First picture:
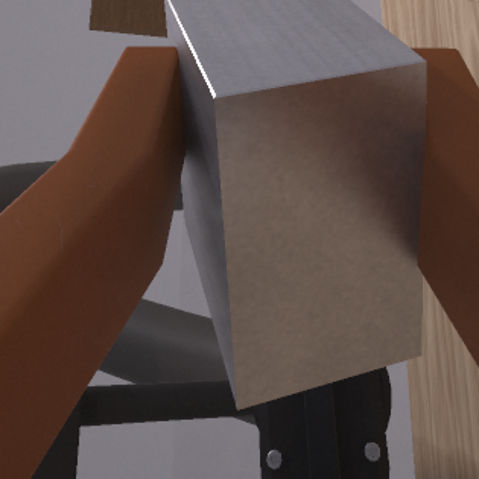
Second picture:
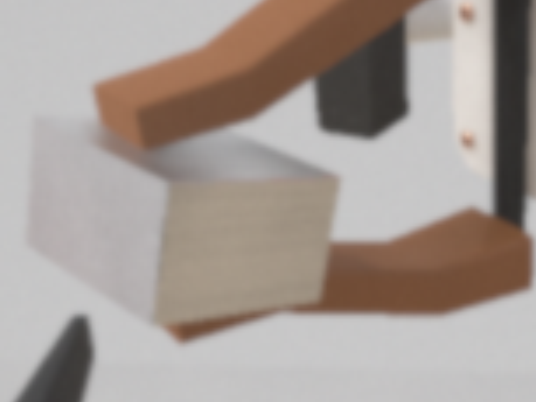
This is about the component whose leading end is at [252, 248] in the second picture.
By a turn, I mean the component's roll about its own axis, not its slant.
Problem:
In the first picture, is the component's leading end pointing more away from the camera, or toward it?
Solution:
Away
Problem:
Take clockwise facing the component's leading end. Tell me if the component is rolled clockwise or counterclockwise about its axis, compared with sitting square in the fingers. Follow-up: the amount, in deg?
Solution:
Clockwise, 18°
